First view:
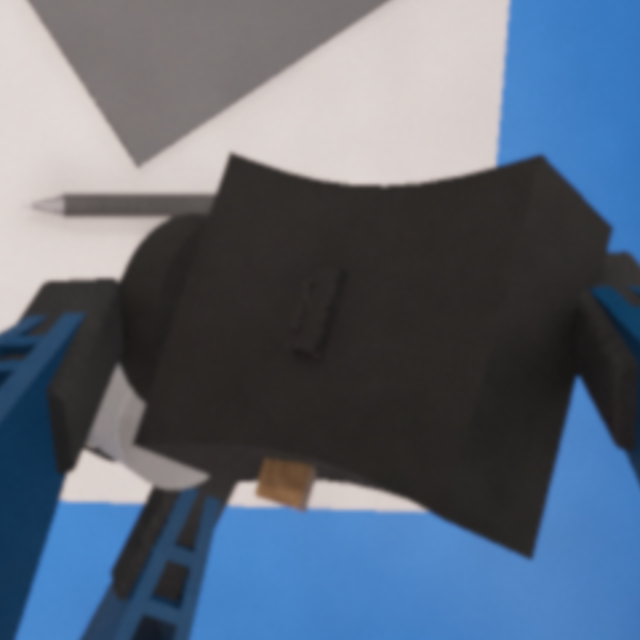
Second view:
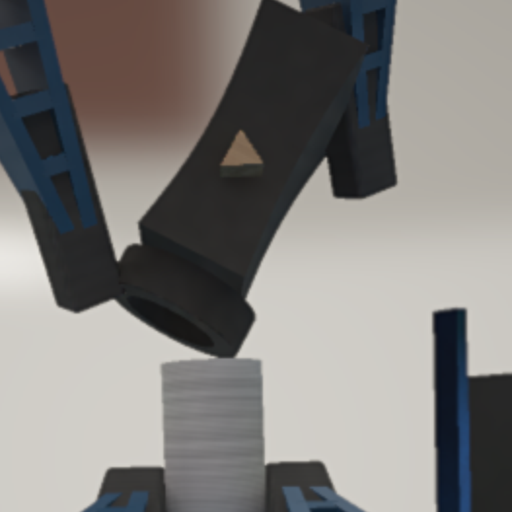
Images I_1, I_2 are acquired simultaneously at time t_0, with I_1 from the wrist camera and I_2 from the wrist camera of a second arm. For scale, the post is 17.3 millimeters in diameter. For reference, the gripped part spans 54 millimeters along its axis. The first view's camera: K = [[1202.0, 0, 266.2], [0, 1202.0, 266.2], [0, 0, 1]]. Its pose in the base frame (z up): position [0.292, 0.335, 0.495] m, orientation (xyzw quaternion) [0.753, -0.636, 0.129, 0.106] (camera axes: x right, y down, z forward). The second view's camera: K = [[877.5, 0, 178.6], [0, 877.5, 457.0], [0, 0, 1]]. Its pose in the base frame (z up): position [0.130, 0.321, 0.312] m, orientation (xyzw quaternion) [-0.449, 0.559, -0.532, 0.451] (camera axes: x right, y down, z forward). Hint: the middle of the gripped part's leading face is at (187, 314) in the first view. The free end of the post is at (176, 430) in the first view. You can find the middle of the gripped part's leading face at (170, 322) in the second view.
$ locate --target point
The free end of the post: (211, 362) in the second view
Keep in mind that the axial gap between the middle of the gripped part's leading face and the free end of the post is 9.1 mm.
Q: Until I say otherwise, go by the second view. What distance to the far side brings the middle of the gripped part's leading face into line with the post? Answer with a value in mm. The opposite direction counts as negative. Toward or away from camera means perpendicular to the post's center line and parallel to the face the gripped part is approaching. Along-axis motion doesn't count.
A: -16
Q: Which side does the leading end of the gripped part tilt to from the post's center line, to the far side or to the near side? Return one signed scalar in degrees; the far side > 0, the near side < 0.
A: -7.6
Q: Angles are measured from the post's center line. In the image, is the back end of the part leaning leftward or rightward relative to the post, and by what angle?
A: Rightward, 29.7°
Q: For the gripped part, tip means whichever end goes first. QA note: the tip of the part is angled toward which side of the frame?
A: Left
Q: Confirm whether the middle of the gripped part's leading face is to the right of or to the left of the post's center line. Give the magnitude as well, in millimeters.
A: 7 mm left
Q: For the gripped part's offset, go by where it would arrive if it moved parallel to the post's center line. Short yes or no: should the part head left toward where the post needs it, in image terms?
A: No
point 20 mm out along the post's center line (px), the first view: (215, 448)
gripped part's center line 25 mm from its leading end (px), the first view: (328, 333)
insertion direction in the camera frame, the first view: [-0.32, 0.01, 0.95]
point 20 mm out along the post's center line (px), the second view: (207, 245)
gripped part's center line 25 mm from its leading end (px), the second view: (231, 209)
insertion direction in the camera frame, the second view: [0.03, 1.00, 0.03]
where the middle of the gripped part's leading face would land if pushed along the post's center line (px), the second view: (172, 370)
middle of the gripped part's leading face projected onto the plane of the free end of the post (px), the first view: (171, 312)
